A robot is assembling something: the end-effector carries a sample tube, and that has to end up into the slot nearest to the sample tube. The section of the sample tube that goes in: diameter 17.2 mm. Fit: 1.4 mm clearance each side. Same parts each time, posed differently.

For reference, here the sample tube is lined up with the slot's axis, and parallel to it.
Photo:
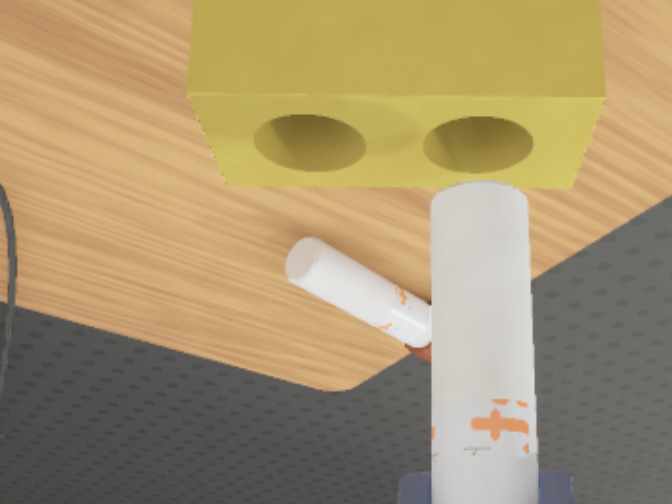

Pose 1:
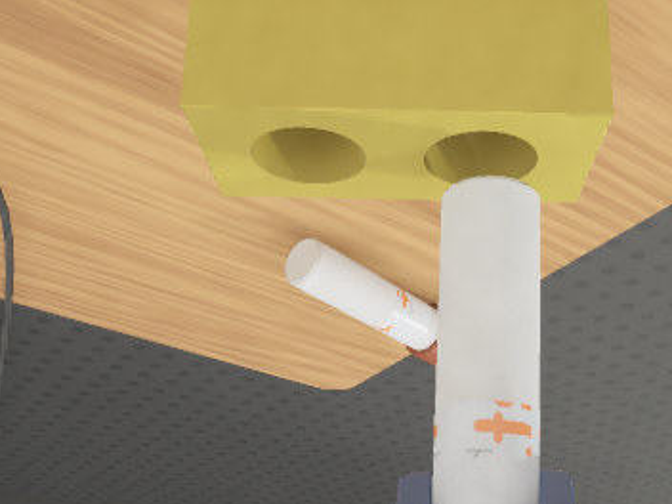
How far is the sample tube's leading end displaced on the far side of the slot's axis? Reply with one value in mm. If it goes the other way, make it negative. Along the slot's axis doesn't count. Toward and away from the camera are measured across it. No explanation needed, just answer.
1.1
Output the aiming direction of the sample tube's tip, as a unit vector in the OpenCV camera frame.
[0.03, -0.97, 0.23]

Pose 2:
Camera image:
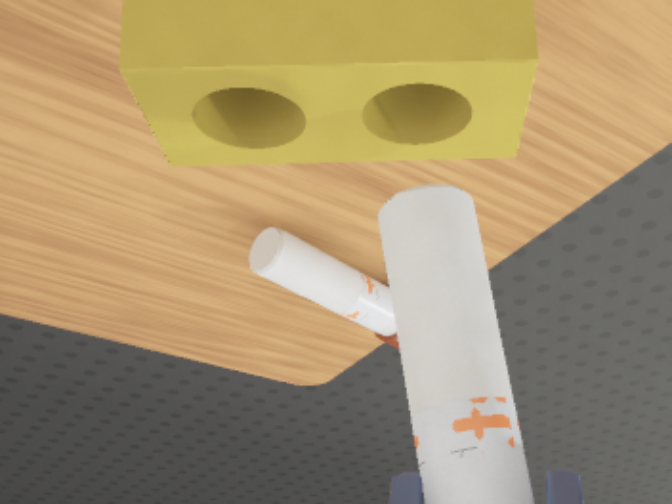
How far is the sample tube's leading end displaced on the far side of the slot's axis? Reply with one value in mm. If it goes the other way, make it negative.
1.8
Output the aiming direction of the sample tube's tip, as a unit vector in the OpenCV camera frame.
[-0.17, -0.95, 0.27]

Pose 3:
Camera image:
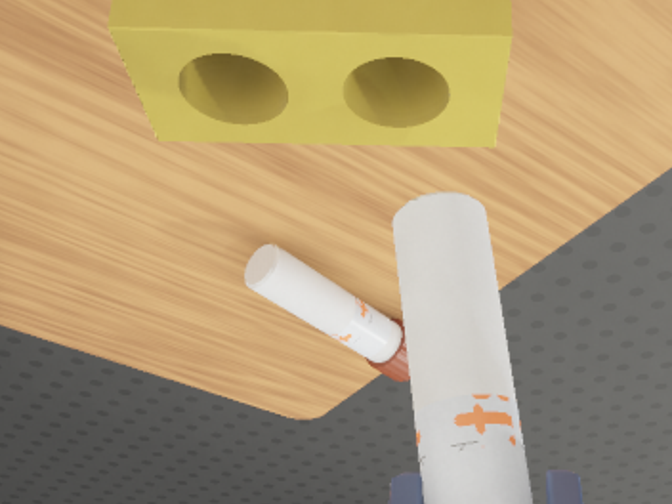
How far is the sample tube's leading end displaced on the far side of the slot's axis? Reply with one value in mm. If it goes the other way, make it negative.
5.2
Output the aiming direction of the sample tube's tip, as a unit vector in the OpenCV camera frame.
[-0.12, -0.93, 0.36]

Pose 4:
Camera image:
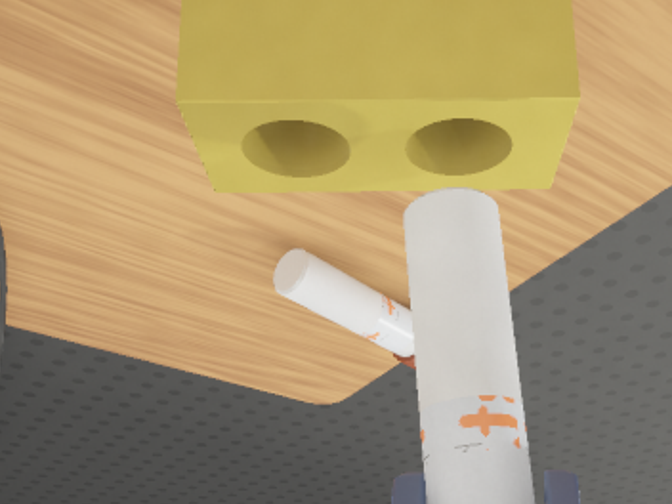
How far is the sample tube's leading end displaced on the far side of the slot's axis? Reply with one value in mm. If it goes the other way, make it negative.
-1.4
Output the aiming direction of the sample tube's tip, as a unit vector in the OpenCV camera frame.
[-0.09, -0.94, 0.33]

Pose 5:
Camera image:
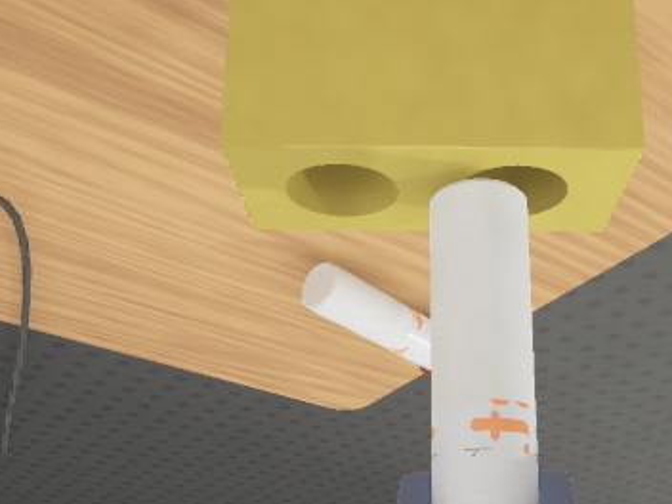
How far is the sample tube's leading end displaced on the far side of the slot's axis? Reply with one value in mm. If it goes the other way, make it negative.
-1.5
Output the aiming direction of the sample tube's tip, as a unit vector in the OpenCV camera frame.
[-0.01, -0.97, 0.26]

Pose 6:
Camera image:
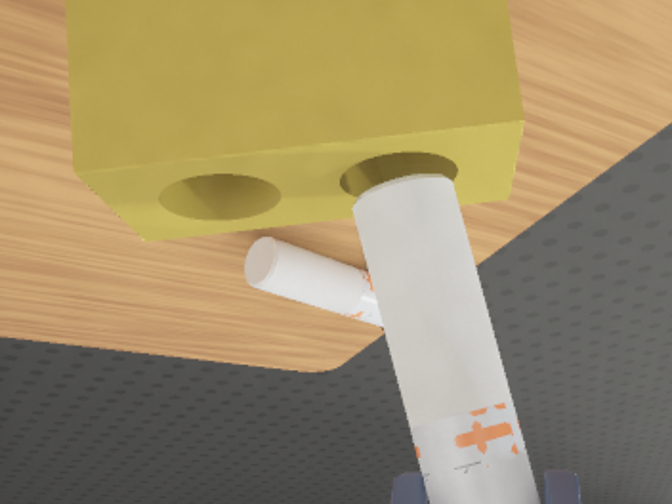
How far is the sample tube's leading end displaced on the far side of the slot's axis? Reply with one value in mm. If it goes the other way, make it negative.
-1.8
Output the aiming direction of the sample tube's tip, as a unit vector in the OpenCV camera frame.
[-0.26, -0.96, 0.06]

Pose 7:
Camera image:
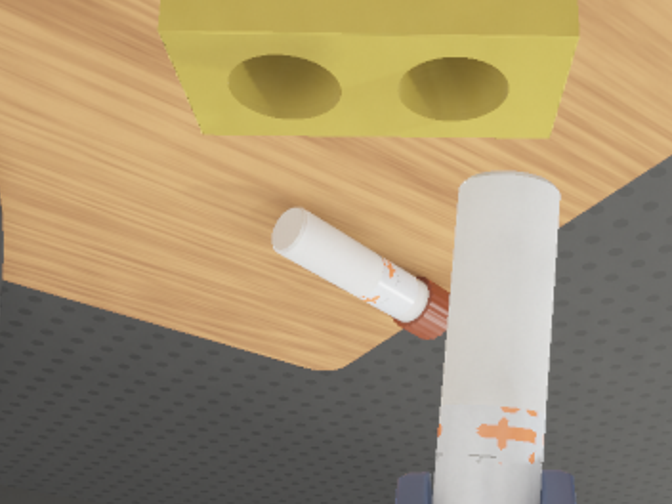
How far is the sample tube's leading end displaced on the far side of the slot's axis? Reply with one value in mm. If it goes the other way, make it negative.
-2.7
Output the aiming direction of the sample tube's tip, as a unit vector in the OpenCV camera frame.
[0.08, -0.99, 0.14]
